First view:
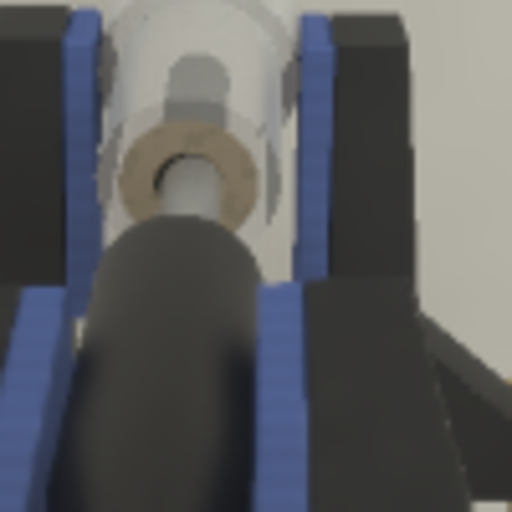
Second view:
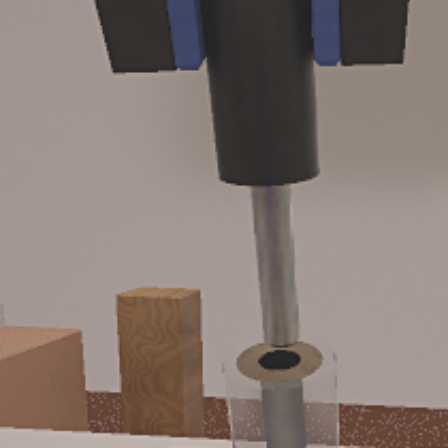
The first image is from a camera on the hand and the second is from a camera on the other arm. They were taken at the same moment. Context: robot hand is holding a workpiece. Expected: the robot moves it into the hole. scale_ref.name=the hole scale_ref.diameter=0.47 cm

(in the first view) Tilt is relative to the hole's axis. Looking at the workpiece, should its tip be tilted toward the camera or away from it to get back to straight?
toward

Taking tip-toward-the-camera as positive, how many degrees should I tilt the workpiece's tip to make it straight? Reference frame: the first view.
4 degrees

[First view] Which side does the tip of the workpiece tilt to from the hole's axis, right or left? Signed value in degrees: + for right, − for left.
1

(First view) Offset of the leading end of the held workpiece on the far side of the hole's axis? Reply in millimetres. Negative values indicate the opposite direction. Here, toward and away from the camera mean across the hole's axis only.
-1.0
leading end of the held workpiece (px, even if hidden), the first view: [193, 181]
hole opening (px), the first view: [188, 183]
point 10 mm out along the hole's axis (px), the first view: [182, 252]
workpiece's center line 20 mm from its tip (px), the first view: [177, 307]
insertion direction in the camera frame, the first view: [-0.04, -0.47, 0.88]
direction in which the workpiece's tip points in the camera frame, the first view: [-0.03, -0.40, 0.92]
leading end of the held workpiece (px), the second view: [282, 342]
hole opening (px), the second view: [279, 360]
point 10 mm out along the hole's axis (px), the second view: [272, 275]
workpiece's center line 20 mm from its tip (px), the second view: [267, 153]
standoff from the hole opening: 1.6 mm
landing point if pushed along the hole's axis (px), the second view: [283, 356]
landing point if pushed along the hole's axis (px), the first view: [194, 170]

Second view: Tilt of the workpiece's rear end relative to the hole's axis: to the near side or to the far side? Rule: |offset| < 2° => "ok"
far side

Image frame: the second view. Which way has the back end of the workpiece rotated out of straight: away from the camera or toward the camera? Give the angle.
Away from the camera, 4°
